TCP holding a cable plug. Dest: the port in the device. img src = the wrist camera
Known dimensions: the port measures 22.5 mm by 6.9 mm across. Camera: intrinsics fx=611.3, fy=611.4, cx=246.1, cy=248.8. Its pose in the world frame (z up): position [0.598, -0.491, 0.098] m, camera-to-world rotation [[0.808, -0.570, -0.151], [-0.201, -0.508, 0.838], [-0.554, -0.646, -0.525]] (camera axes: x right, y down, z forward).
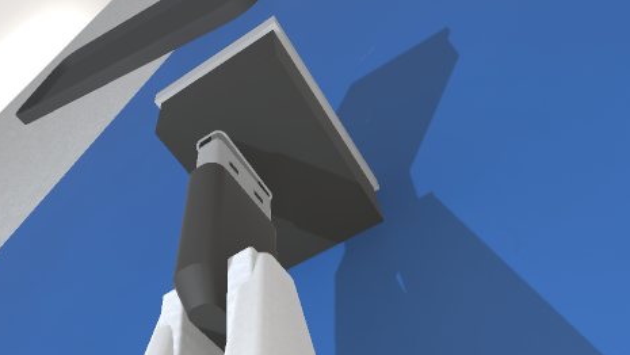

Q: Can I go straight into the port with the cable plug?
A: Yes. It's lined up and straight, so slide it straight in.
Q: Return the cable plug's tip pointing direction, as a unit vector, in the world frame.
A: [0.27, 0.96, 0.01]
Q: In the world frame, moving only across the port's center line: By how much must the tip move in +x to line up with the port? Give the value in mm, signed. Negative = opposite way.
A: 0.0
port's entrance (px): [235, 172]
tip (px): [235, 176]
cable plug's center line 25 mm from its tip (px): [231, 243]
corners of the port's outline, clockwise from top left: [195, 145], [220, 130], [272, 197], [249, 210]
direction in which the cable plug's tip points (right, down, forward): [0.02, -0.65, 0.76]
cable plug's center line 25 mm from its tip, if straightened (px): [235, 240]
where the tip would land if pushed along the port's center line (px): [235, 172]
